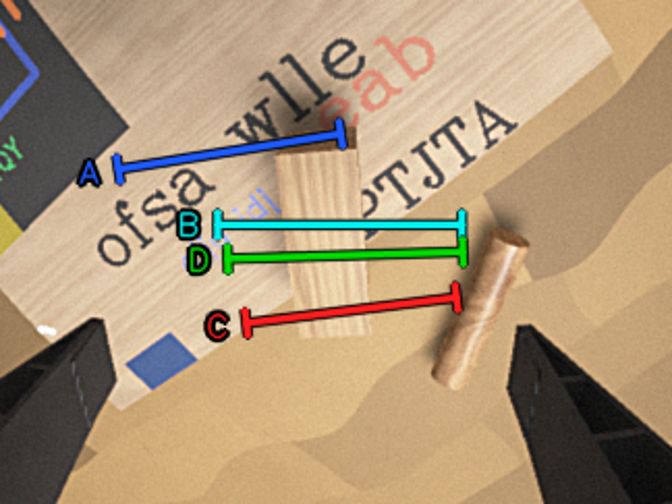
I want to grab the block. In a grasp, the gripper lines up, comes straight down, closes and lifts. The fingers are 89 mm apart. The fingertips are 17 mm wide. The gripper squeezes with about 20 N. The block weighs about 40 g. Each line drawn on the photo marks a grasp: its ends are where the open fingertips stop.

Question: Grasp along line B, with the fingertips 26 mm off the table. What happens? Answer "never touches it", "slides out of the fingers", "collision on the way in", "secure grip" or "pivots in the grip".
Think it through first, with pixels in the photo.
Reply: Open fingertips: (217, 224) and (461, 224)
Way in: clear.
The fingers overlap it by 8 mm from their tips.
Width at the pads: 27 mm
Once gripped, the pads press on it head-on.
Weight: about 40 g
Center of mass: (327, 232), 7 mm horizontally from the middle of where it's gripped
The pads can hold that.
Answer: secure grip
